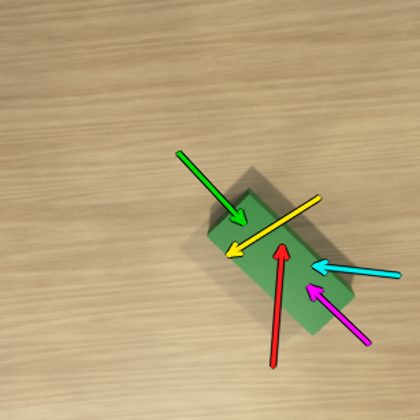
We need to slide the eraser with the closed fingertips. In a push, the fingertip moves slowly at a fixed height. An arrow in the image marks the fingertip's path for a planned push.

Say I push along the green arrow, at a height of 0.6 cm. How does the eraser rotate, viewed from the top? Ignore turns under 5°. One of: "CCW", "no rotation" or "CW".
no rotation
